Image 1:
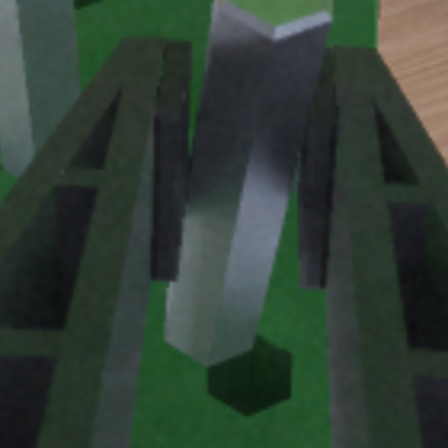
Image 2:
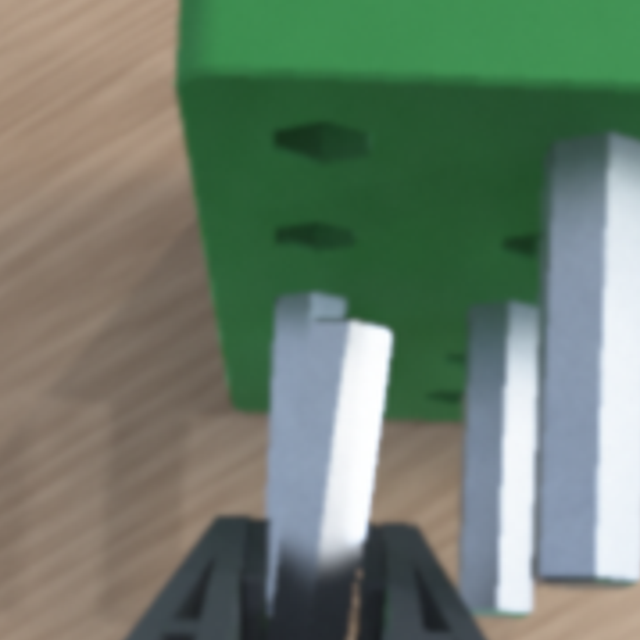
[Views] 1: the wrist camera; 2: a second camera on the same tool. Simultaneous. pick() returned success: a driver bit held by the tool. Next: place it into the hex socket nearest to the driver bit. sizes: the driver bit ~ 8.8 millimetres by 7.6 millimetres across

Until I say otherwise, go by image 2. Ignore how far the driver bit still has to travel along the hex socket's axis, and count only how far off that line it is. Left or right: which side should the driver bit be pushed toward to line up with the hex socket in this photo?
left
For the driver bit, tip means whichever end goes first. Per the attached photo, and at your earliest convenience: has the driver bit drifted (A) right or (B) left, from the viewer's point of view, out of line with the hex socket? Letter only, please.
A
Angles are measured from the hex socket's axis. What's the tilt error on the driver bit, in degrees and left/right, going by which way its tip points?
5° right
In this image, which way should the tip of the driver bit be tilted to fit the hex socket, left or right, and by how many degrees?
Left, 5 degrees
